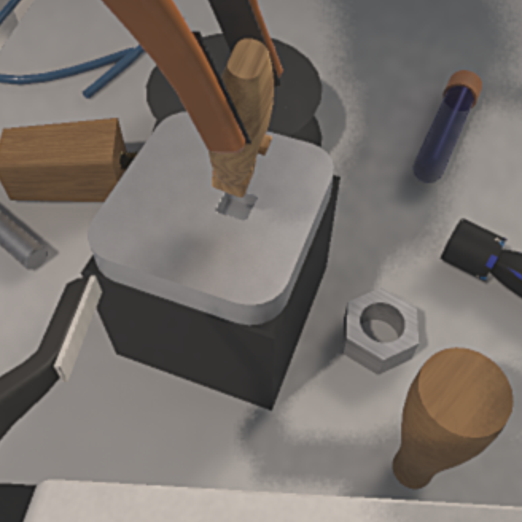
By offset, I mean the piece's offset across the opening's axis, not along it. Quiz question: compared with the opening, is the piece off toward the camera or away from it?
Toward it
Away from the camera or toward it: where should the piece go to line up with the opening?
Away from it
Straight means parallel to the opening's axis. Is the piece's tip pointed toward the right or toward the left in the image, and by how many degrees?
Toward the left, 5°
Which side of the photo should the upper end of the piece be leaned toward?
The left.
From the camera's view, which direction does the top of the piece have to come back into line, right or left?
Left
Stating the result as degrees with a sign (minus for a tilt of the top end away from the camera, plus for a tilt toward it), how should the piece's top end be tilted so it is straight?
-14°
